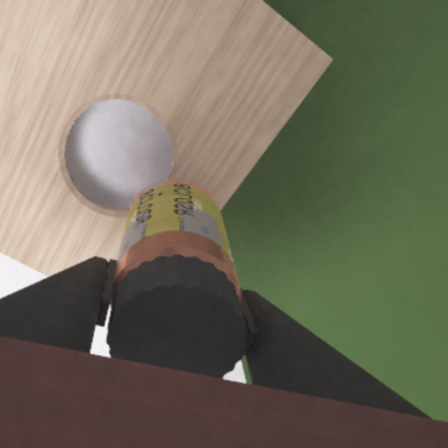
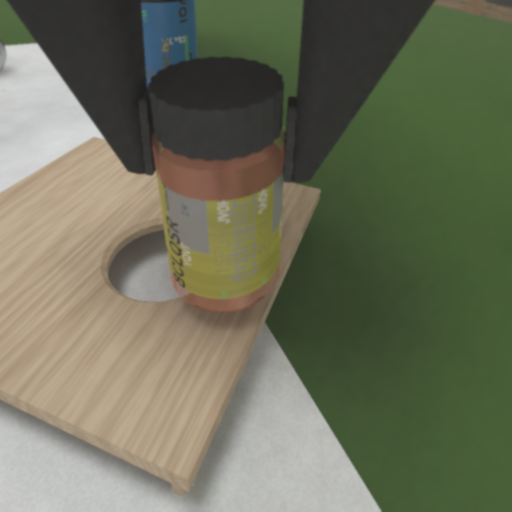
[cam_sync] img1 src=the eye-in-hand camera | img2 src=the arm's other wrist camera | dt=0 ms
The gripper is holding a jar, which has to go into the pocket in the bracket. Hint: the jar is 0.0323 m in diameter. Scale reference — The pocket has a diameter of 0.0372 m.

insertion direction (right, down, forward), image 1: [0.01, -0.52, 0.86]
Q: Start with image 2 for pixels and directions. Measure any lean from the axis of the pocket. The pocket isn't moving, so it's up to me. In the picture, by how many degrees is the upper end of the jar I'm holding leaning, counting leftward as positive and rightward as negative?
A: 2.0°
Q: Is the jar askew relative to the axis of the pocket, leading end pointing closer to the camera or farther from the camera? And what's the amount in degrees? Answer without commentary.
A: 3.6° farther
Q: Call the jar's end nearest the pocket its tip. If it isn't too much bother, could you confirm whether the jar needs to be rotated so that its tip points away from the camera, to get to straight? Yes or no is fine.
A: No
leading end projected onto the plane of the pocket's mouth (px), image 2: (226, 289)
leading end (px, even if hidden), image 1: (173, 221)
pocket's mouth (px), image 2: (164, 254)
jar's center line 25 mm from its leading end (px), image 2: (223, 206)
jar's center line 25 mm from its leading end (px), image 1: (174, 257)
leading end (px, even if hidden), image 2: (226, 270)
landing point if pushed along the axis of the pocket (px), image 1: (172, 213)
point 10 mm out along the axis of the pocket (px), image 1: (116, 167)
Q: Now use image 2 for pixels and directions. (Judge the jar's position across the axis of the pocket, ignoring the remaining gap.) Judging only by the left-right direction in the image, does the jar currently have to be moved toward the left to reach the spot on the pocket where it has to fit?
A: Yes
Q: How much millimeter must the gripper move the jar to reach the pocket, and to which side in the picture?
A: 19 mm to the left
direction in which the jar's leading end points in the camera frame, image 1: [0.05, -0.57, 0.82]
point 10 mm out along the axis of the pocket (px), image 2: (162, 230)
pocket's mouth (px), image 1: (118, 160)
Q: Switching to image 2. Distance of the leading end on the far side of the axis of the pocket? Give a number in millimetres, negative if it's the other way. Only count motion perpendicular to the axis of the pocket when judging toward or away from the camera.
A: -19
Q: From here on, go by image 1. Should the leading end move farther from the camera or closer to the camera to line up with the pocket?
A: closer
